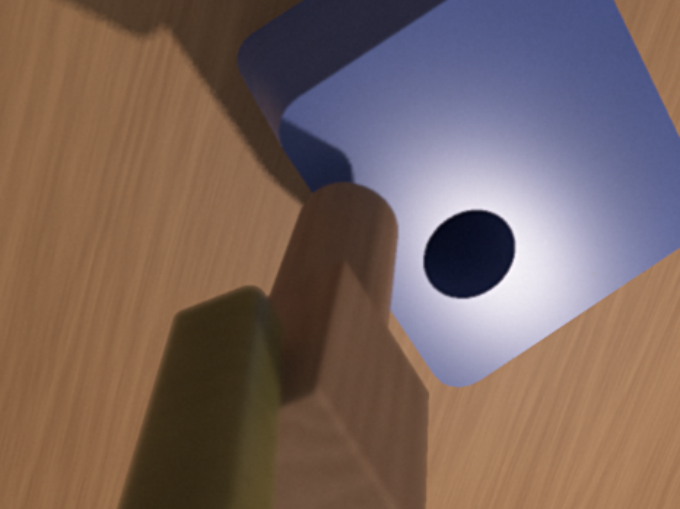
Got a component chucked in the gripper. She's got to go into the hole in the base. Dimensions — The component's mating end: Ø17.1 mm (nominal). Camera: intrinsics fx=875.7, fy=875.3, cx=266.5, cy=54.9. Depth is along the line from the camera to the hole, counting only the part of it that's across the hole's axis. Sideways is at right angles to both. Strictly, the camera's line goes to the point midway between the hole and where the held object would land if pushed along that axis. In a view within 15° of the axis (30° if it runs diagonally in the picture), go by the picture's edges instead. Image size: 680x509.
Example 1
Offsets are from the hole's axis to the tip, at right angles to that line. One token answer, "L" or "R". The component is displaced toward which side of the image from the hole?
L
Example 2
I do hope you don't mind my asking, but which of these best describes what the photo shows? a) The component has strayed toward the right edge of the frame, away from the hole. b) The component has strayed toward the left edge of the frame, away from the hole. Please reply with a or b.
b
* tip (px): (347, 229)
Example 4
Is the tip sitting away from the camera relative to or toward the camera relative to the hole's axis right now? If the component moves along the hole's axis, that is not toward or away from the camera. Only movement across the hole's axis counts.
toward
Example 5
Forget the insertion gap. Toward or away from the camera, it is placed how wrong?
Too much toward the camera
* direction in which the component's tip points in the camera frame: [0.19, -0.26, 0.95]
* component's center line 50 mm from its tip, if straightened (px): (466, 422)
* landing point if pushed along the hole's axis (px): (337, 213)
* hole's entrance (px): (469, 254)
